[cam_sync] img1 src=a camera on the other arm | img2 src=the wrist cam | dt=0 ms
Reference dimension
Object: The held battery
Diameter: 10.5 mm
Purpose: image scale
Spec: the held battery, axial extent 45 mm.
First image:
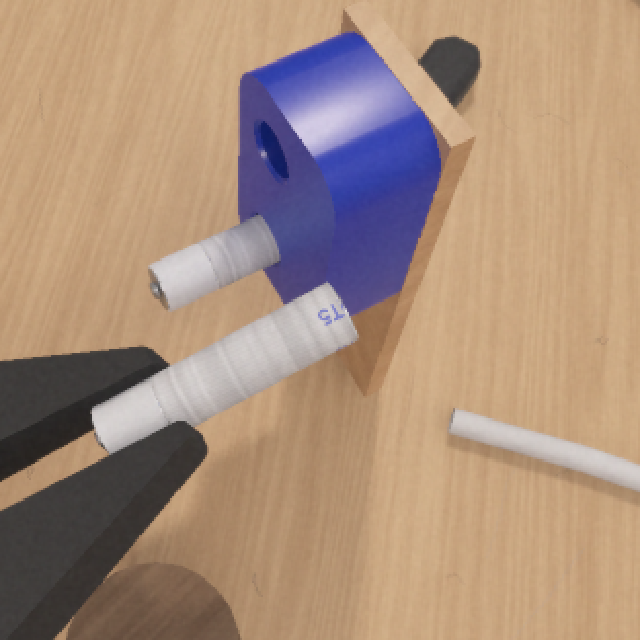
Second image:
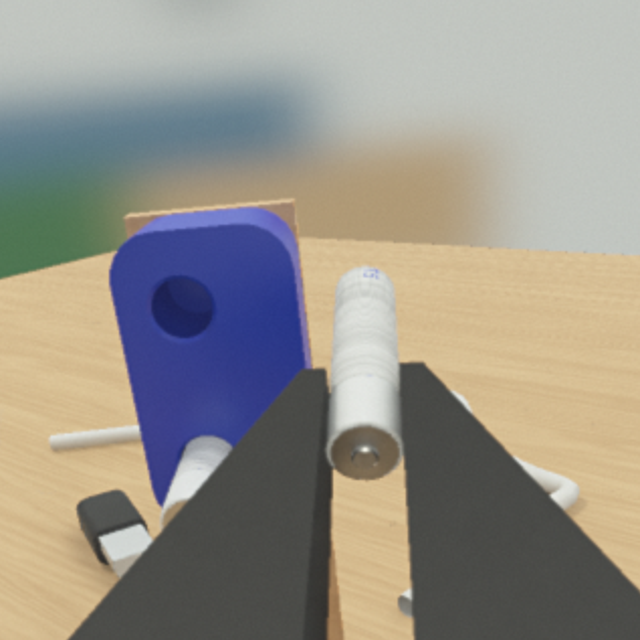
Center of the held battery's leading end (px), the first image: [344, 309]
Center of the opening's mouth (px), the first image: [271, 152]
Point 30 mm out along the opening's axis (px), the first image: [118, 218]
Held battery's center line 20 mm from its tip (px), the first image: [236, 367]
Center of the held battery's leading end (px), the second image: [365, 292]
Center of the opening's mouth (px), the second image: [181, 309]
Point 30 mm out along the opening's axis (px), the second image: [149, 360]
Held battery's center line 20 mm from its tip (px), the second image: [365, 355]
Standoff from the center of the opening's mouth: 5.1 mm
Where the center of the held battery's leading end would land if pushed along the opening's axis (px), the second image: [363, 285]
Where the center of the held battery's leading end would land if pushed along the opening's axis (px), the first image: [371, 296]

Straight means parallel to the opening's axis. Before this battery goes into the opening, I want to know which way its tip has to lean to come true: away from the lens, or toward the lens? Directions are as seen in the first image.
Away from the lens

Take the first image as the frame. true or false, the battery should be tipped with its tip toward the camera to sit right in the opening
false

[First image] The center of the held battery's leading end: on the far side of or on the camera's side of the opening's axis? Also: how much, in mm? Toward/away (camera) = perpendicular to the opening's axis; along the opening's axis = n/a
15.8 mm to the camera's side

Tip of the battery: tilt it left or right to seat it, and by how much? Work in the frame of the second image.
Left by 2.6°

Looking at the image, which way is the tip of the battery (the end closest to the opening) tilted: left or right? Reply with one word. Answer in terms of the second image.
right
